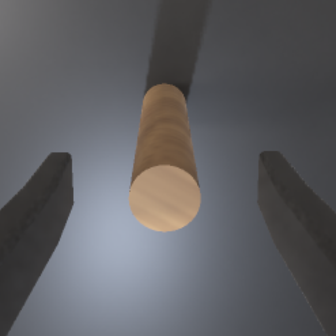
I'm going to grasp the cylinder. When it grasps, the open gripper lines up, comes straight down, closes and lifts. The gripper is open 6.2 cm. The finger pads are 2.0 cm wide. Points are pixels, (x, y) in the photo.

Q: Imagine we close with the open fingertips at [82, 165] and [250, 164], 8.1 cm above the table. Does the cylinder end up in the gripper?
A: Yes
